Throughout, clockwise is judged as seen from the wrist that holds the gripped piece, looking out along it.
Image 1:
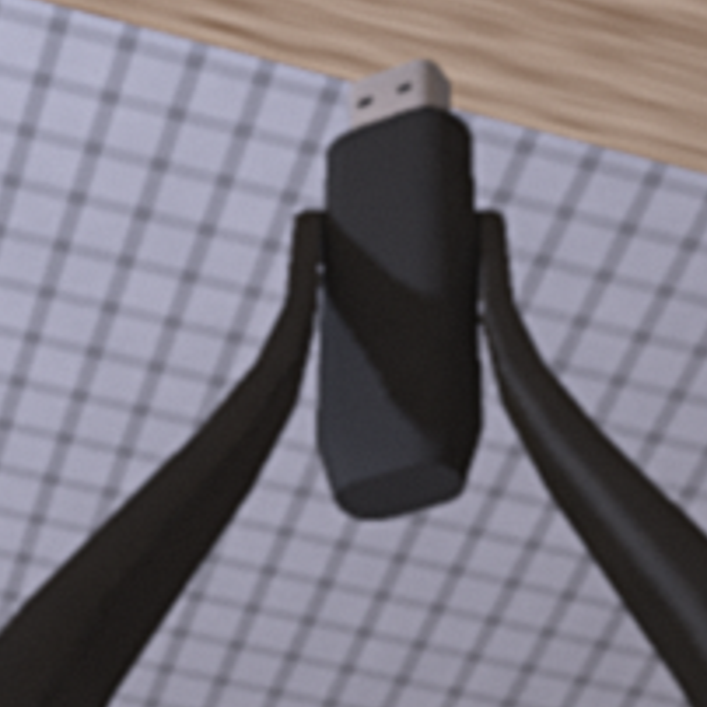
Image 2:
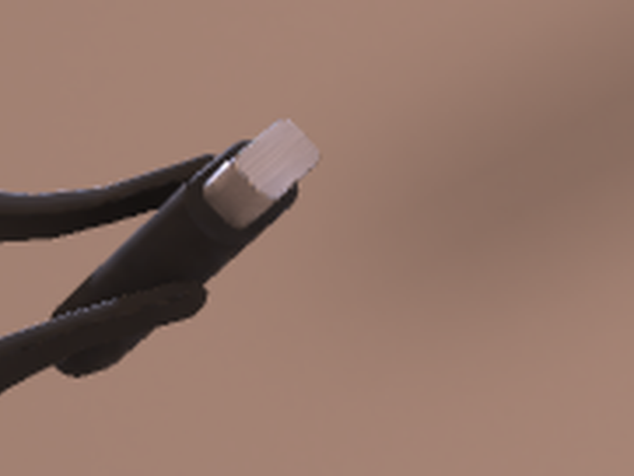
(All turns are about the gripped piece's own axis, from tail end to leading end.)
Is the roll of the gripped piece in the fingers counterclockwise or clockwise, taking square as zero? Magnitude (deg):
Counterclockwise, 28 degrees
